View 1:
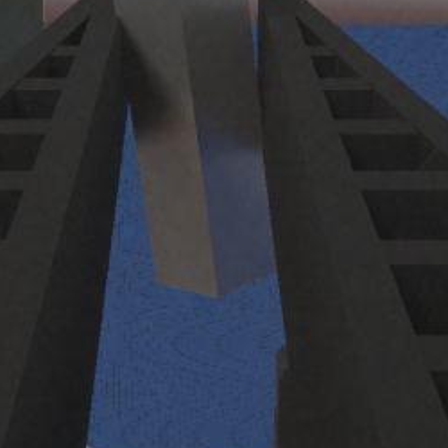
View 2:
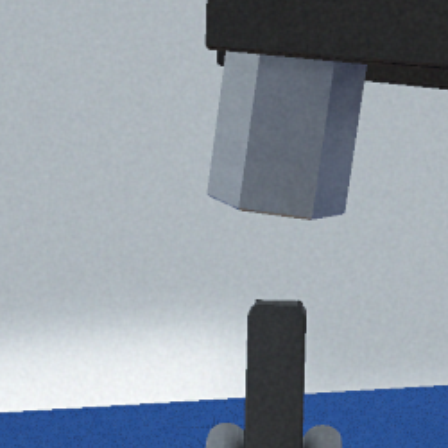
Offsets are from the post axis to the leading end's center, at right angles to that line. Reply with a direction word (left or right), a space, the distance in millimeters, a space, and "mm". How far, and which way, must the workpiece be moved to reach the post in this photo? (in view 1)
right 9.6 mm

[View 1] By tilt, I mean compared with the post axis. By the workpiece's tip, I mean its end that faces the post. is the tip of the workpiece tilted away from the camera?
yes

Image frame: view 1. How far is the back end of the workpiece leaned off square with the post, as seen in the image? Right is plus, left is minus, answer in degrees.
-6.4°

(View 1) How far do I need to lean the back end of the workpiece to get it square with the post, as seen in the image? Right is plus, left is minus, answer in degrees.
6.4°

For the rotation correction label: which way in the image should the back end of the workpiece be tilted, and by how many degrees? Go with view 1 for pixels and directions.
Right, 6.4°
